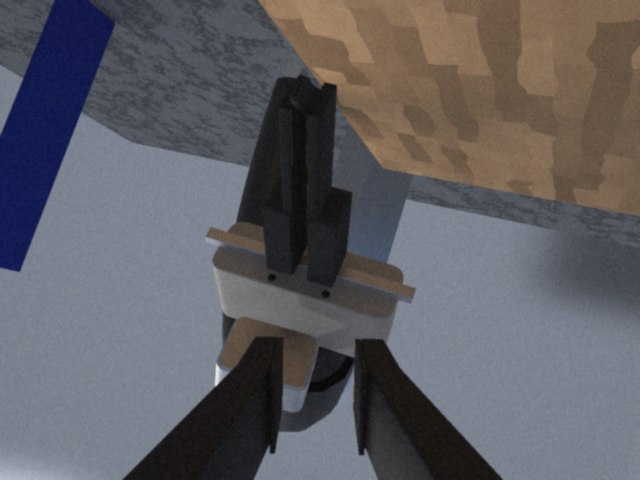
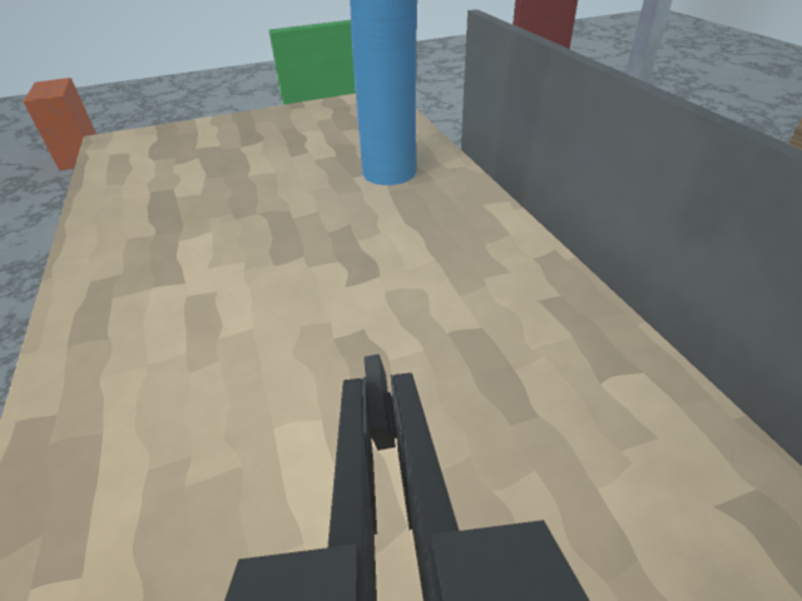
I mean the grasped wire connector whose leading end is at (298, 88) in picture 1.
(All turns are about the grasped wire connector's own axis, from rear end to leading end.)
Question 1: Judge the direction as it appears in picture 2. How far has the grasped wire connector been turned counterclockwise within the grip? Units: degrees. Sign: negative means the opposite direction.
8
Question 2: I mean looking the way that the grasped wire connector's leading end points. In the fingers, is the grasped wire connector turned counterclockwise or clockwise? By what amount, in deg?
8° counterclockwise
